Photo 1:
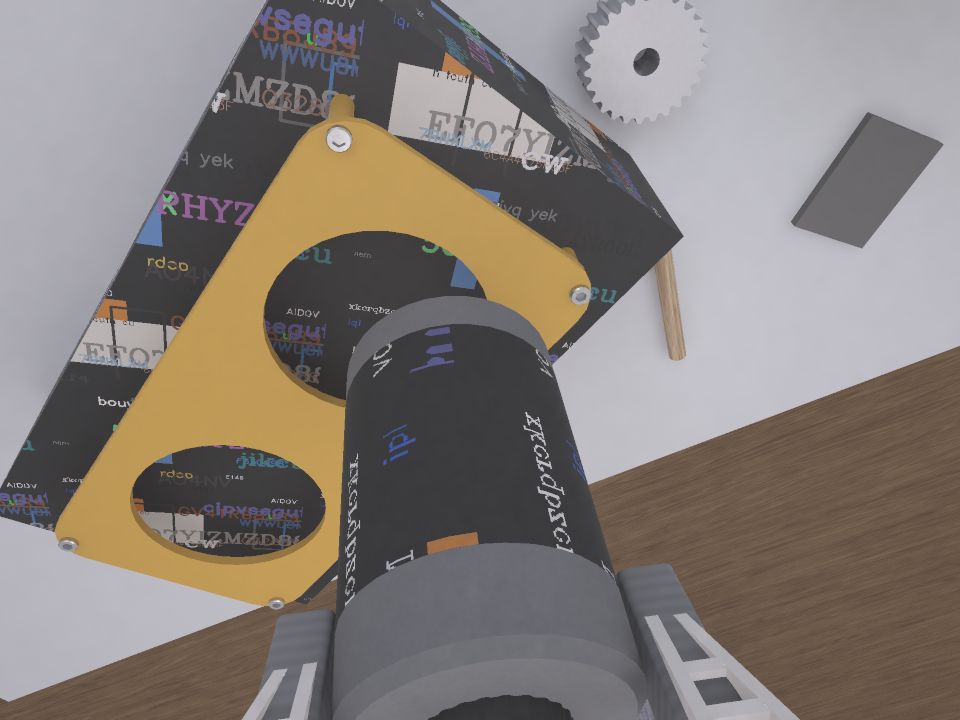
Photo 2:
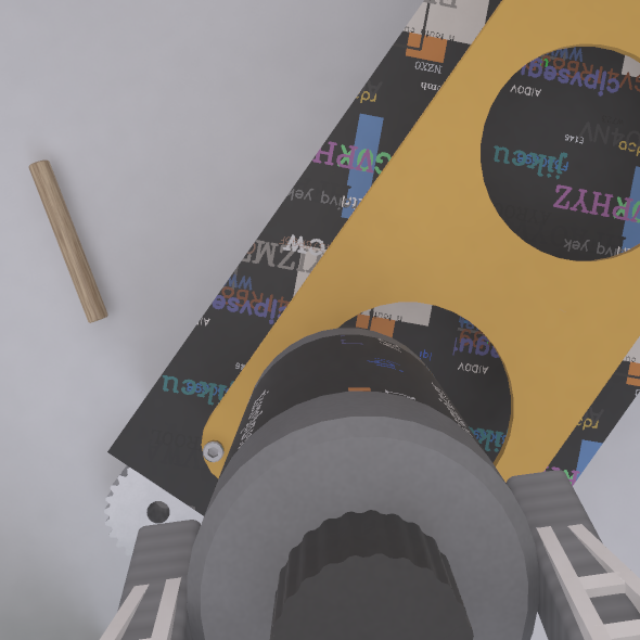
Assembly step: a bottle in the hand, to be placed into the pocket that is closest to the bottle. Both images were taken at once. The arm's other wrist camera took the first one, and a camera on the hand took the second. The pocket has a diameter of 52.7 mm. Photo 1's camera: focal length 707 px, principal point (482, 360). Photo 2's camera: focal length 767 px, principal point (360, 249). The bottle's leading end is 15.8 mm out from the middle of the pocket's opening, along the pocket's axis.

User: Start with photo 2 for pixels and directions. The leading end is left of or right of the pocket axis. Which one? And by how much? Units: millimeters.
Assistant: Left, 15.3 mm
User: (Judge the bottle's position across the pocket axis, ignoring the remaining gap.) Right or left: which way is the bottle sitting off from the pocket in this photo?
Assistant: left
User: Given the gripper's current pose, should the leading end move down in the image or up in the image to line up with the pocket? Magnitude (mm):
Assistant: Down, 0.7 mm
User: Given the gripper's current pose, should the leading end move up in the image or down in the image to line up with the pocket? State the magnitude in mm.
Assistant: Down, 0.7 mm
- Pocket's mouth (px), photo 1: (379, 330)
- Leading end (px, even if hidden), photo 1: (449, 374)
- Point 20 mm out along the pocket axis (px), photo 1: (379, 386)
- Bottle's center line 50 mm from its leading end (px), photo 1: (473, 568)
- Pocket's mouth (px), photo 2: (407, 409)
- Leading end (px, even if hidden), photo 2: (346, 425)
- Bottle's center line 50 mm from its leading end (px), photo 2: (356, 514)
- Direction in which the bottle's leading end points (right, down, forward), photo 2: [-0.05, -0.05, 1.00]
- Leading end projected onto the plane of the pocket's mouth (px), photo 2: (344, 407)
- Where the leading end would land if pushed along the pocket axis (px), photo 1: (444, 330)
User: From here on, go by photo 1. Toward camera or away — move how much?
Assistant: 1.3 mm toward the camera.
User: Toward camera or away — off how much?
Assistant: 1.3 mm away from the camera.
